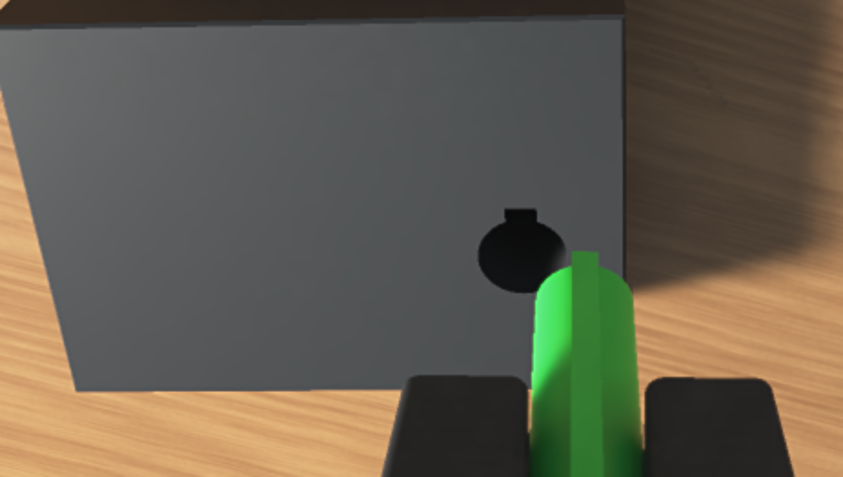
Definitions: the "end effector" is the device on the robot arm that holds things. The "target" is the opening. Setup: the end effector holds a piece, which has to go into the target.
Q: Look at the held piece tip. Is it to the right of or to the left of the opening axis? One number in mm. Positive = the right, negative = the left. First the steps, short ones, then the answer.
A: Tip at (584, 304), opening at (522, 257)
Gap along the axis ≈ 21.2 mm
Pushed straight in, it lands at (583, 170)
Its miss has a component of 58.3 px to the right
Scale that way ≈ 9.85 px/mm
Offset = 58.3 / 9.85 = 5.9 mm
Answer: 5.9
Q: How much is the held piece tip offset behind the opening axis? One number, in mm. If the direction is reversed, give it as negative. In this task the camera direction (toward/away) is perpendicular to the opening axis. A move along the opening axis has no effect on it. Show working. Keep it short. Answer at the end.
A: Tip at (584, 304), opening at (522, 257)
Gap along the axis ≈ 21.2 mm
Pushed straight in, it lands at (583, 170)
Its miss has a component of 88.9 px toward the viewer
Scale that way ≈ 8.25 px/mm
Offset = 88.9 / 8.25 = 10.8 mm
Answer: -10.8
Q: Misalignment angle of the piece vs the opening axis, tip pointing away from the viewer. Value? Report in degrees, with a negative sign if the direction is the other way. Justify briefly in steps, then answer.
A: If it were straight, the piece would be seen about 38° from end-on
It's seen about 38° from end-on
Its tail end leans 38 - 38 = 0°
Answer: 0
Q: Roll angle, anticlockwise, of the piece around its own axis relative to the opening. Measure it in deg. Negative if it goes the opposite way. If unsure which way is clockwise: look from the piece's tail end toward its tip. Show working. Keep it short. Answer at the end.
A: Across its tip, its midline runs from (536, 304) to (633, 304)
Matched to the opening, that would run from (536, 305) to (633, 304)
So it's rolled about 1° clockwise
Answer: -1
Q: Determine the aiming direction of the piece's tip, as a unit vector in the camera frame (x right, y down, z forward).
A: [0.03, -0.43, 0.90]
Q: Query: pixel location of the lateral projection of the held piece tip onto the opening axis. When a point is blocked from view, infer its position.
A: (512, 401)
